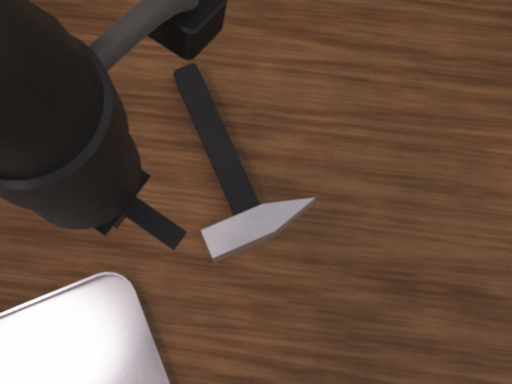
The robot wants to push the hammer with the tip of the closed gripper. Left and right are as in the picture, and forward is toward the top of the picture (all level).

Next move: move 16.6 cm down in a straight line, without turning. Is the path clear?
Yes
